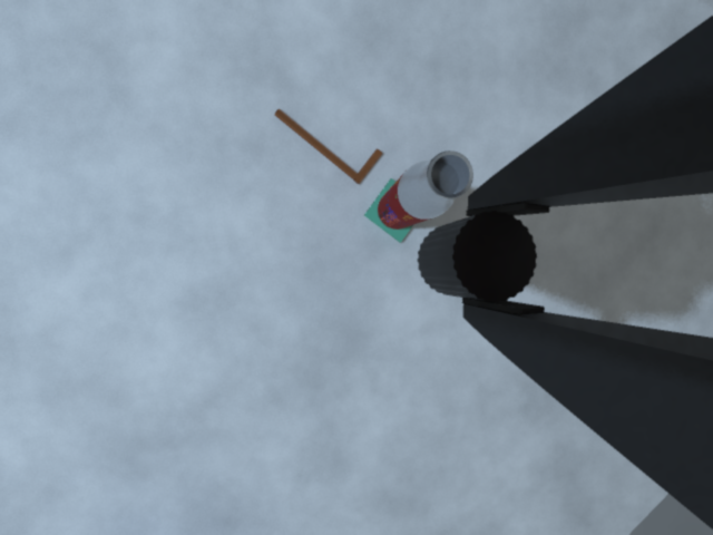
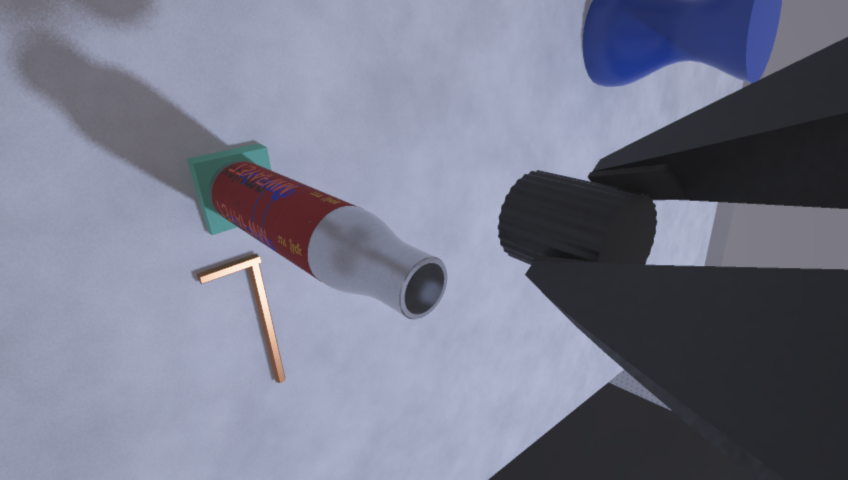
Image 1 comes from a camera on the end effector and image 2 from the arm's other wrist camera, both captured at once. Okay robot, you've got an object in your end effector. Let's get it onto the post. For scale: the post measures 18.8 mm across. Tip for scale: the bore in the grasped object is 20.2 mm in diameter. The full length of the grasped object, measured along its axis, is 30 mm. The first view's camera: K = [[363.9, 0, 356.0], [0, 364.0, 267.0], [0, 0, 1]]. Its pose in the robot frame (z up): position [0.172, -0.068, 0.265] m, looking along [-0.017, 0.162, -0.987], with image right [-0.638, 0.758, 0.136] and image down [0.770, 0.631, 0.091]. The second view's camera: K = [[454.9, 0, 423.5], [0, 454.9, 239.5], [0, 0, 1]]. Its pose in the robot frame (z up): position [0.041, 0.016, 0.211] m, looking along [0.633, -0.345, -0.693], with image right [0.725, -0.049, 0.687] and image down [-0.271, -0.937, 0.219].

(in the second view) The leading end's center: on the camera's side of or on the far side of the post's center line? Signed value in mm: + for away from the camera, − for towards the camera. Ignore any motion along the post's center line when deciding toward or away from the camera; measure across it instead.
14.5

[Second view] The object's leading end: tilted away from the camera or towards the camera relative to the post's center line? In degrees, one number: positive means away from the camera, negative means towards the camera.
6

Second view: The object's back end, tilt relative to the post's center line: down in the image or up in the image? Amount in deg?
Down, 1°
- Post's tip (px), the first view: (450, 174)
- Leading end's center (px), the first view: (451, 259)
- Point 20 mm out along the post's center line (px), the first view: (469, 161)
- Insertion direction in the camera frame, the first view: [-0.07, -0.04, 1.00]
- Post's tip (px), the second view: (425, 288)
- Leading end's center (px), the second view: (529, 215)
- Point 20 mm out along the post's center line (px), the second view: (480, 318)
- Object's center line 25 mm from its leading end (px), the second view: (610, 241)
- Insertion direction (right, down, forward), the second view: [-0.69, -0.30, 0.66]
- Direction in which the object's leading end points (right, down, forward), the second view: [-0.62, -0.29, 0.73]
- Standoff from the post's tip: 13.1 mm
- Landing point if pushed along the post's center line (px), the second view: (492, 203)
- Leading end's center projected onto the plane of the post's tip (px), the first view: (440, 259)
